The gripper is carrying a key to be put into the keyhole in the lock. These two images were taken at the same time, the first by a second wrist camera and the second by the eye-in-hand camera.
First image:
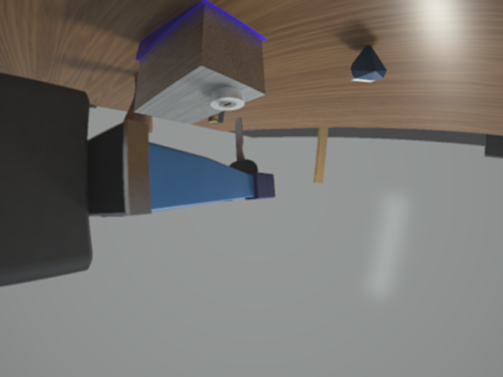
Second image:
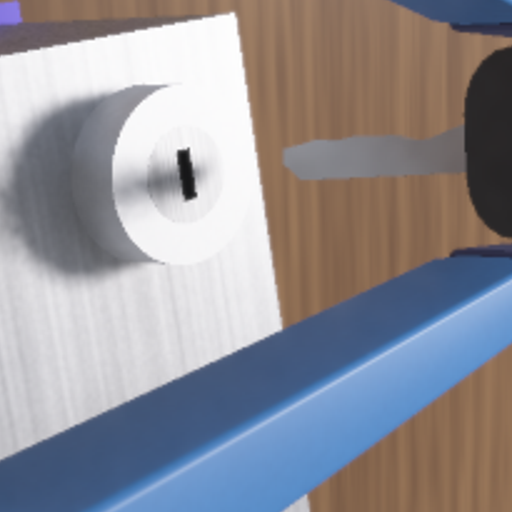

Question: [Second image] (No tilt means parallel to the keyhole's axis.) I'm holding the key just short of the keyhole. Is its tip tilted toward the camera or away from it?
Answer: Away from the camera.

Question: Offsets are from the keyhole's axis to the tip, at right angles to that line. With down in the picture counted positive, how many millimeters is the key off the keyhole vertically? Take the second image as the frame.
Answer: -2.6 mm

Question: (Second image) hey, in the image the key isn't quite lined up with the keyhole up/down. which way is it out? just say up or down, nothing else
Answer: up

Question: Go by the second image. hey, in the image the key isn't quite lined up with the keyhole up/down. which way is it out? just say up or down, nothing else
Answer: up

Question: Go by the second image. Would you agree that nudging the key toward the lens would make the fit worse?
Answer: No

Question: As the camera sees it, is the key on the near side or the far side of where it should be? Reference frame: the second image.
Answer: the far side

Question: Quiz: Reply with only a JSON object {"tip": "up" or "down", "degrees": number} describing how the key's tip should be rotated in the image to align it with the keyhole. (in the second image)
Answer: {"tip": "up", "degrees": 3}

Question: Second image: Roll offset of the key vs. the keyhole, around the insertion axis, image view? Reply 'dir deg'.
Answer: cw 12

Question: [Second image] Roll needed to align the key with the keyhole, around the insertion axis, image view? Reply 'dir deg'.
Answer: ccw 12

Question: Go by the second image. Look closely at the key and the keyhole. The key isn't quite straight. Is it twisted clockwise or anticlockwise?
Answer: clockwise
